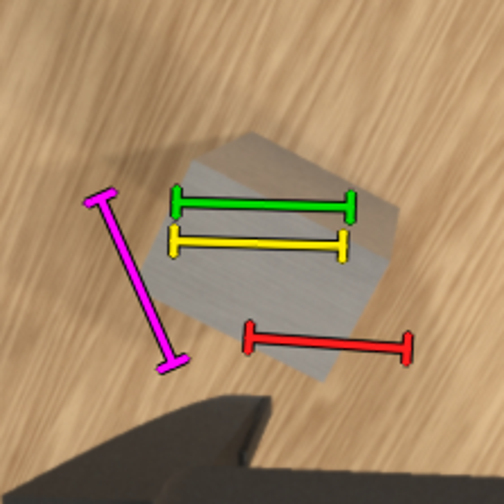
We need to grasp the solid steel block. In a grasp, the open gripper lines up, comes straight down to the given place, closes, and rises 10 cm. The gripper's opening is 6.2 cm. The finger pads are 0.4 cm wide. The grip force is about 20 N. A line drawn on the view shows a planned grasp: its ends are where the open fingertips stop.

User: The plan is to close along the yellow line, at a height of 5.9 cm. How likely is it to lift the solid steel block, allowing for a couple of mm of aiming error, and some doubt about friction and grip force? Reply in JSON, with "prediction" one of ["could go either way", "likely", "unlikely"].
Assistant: {"prediction": "unlikely"}
